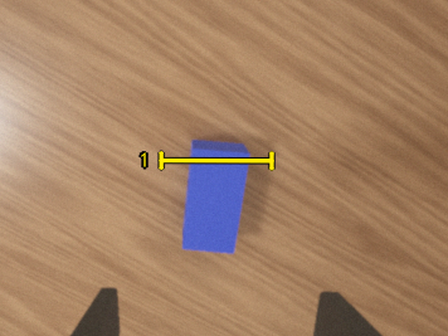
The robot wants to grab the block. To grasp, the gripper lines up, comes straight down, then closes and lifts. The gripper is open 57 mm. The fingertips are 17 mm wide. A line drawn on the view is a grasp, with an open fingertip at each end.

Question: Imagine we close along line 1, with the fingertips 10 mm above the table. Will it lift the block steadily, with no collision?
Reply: Yes
